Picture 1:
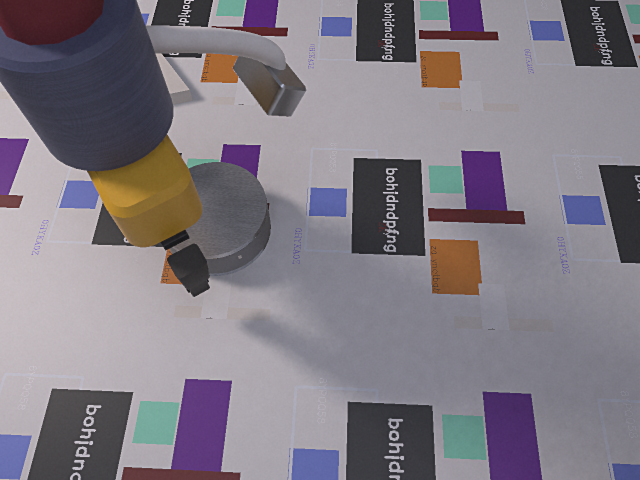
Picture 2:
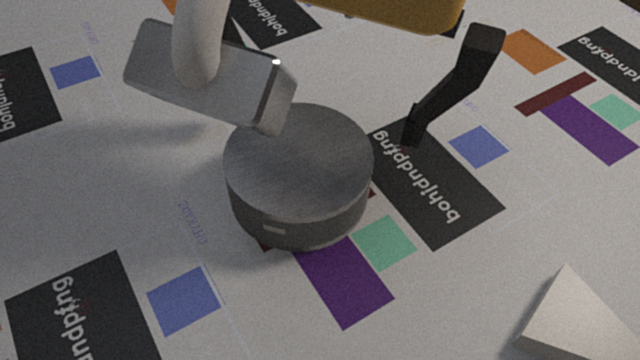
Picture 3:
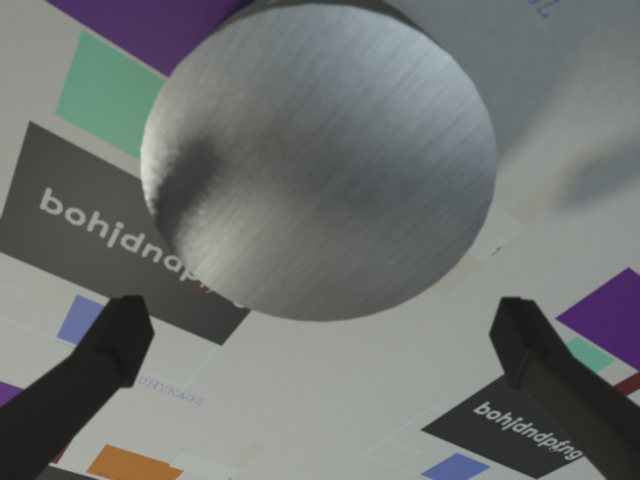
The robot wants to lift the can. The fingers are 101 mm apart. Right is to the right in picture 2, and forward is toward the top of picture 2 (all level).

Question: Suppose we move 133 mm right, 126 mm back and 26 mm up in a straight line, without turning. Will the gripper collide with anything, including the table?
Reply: No.
